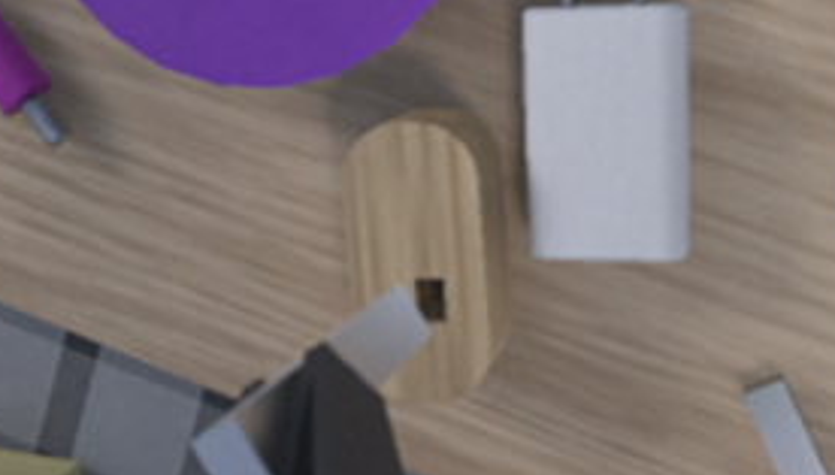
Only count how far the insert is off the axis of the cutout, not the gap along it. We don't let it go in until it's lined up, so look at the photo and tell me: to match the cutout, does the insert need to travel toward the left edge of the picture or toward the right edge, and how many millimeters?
Toward the left edge, 9 mm
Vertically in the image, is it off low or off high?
High
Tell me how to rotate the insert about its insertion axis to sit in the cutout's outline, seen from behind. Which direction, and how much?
Clockwise, 29 degrees
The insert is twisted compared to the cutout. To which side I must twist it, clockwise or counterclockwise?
Clockwise
